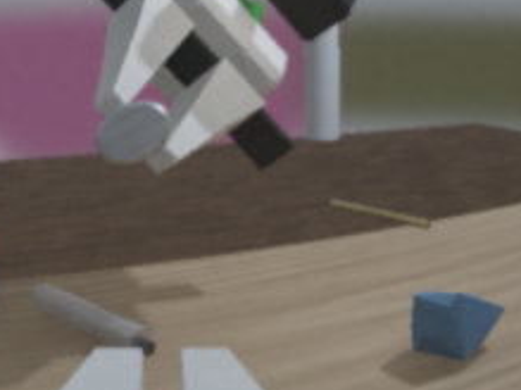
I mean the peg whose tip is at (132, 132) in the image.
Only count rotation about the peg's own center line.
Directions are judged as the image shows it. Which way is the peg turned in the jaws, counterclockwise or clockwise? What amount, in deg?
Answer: clockwise, 15 degrees
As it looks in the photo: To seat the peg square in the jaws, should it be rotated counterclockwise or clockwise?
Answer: counterclockwise
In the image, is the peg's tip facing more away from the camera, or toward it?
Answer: toward
